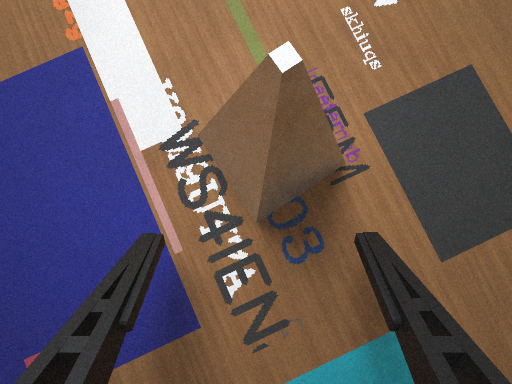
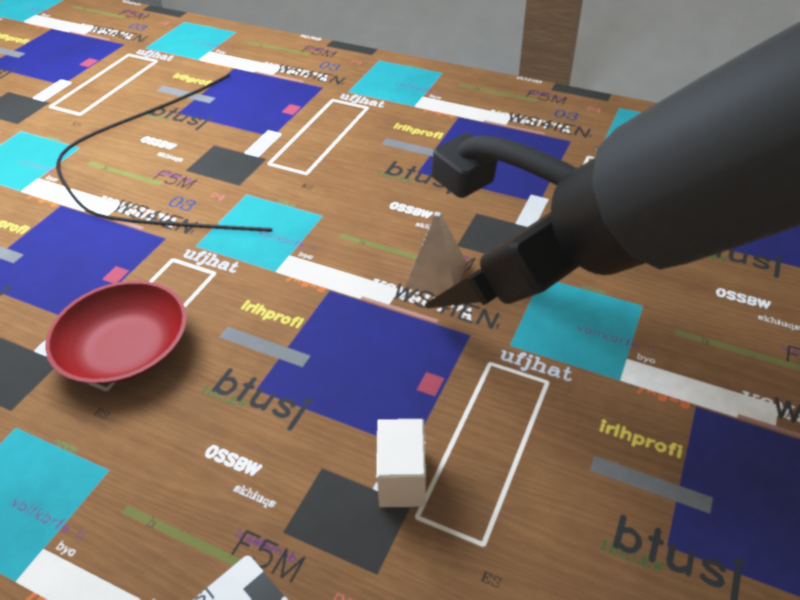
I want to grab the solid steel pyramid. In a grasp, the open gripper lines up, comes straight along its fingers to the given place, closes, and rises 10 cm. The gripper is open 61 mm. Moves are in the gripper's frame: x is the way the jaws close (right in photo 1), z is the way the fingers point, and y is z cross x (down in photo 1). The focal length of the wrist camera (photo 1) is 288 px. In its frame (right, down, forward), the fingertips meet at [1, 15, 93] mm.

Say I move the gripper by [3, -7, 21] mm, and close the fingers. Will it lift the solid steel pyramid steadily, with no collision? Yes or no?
No

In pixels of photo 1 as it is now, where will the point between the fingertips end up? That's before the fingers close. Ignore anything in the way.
[266, 182]
